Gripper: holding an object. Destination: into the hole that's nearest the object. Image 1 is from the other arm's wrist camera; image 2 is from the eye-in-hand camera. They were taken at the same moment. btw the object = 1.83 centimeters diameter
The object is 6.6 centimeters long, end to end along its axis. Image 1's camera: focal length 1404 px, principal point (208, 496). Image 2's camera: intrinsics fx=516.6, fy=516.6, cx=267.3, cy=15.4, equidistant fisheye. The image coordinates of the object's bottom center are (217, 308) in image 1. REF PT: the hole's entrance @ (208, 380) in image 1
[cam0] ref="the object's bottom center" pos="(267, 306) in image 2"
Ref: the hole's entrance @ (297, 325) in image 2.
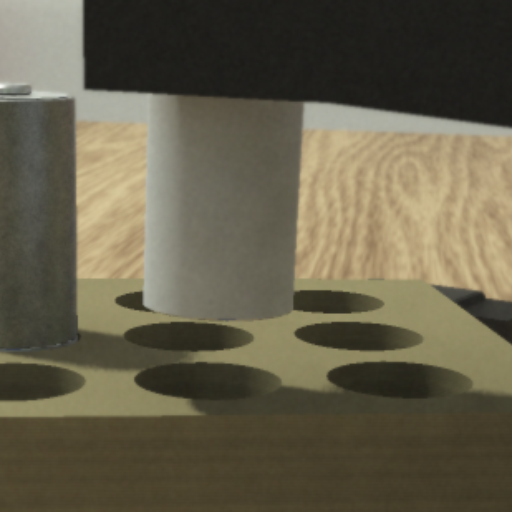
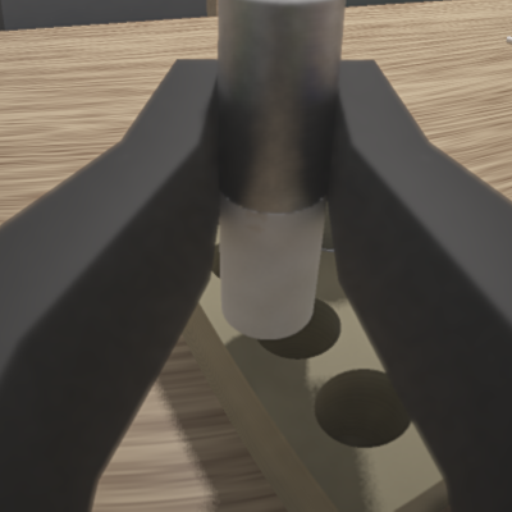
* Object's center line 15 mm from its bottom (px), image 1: (222, 183)
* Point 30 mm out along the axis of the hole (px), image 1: (213, 141)
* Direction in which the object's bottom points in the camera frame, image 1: [-0.04, 0.95, 0.30]
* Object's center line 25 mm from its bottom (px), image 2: (272, 212)
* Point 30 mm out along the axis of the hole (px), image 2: (302, 224)
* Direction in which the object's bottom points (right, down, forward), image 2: [-0.03, 0.96, 0.28]
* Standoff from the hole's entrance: 11 mm
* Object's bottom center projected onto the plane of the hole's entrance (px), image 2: (267, 338)
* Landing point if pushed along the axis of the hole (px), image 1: (215, 395)

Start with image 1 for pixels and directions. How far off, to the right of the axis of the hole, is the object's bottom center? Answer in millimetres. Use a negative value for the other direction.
1

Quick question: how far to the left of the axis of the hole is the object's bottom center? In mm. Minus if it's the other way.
-1

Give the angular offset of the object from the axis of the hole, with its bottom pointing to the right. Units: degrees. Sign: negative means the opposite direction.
-0.7

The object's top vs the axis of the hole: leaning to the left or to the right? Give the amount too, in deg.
Right, 0.7 deg

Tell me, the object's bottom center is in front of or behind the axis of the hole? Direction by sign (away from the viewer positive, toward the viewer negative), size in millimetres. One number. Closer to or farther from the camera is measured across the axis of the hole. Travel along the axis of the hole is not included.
-7

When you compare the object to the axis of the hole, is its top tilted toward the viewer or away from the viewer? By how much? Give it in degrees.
Away, 1.9 deg

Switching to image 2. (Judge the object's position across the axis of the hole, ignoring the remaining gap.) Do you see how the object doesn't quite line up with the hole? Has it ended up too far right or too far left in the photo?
It's ended up too far left.

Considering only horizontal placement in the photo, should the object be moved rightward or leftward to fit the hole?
It should be moved rightward.
